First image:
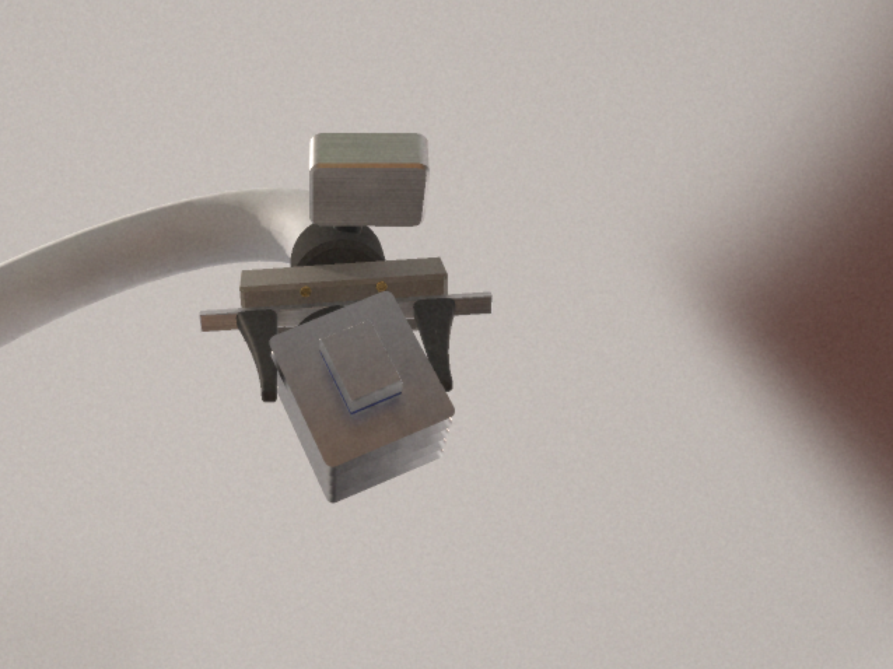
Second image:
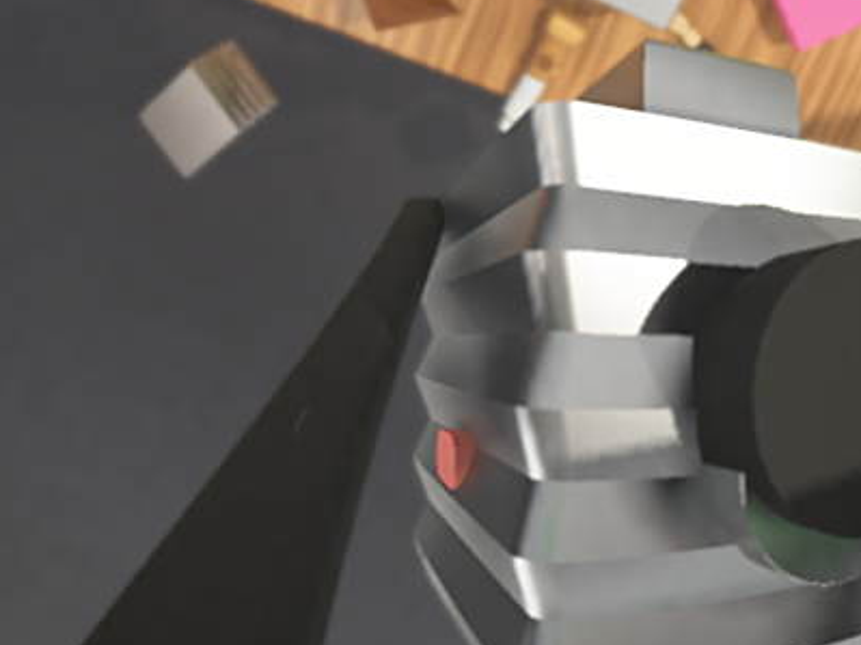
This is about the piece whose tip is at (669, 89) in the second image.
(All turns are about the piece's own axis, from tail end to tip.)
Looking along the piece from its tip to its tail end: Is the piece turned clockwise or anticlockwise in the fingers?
Anticlockwise

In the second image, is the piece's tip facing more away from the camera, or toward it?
Away

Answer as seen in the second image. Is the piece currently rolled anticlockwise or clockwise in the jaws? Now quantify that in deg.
Clockwise, 20°
